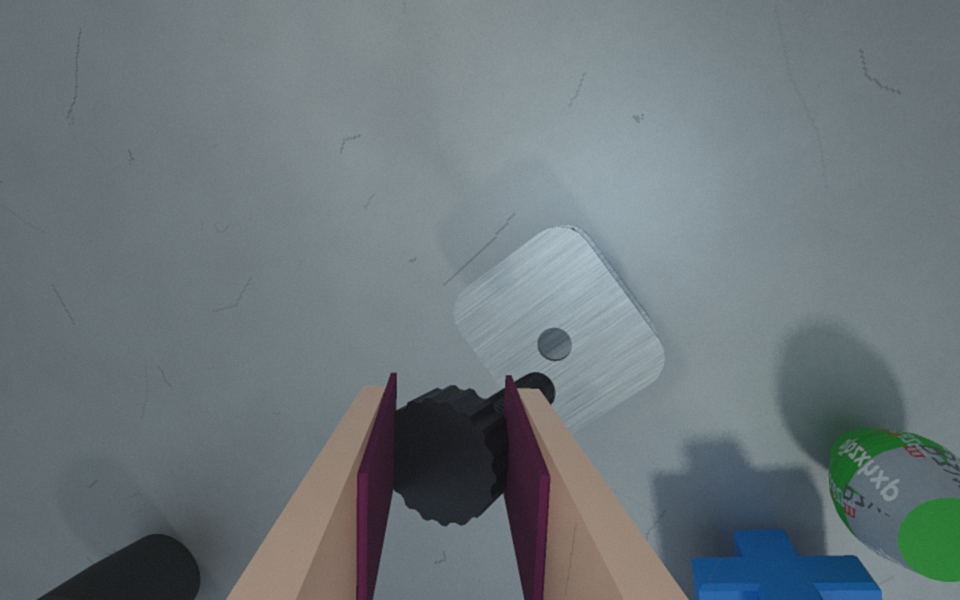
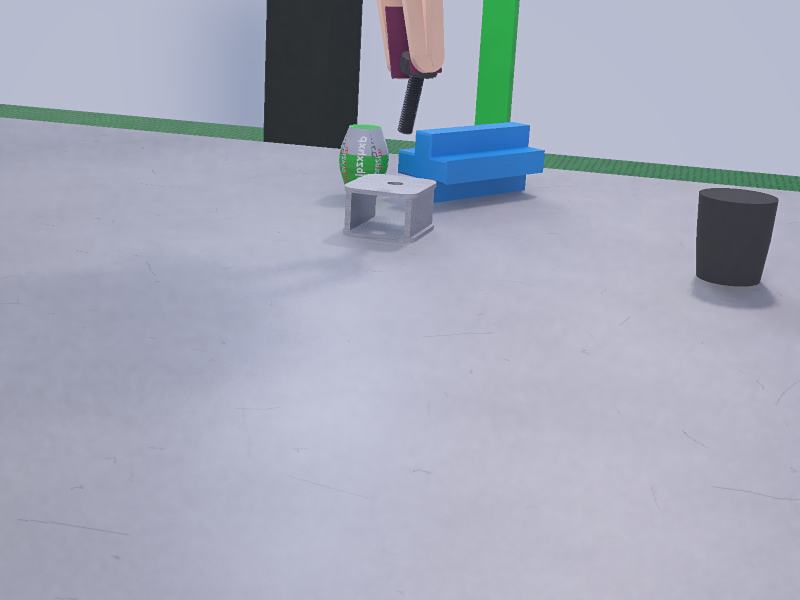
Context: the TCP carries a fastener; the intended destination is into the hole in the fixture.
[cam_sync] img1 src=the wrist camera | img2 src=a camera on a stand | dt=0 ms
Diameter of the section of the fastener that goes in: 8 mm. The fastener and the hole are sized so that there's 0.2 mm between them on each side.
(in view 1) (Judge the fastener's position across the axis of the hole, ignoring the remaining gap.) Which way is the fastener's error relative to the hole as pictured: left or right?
Left

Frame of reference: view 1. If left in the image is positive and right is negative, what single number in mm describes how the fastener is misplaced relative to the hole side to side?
+1 mm

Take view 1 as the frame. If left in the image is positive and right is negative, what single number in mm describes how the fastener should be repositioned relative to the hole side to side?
-1 mm

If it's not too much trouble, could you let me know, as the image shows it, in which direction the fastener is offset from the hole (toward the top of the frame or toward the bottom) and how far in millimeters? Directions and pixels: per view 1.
Toward the bottom of the frame, 3 mm

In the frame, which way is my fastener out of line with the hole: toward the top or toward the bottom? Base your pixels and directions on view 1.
bottom

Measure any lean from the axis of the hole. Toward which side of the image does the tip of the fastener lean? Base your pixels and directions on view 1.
Right
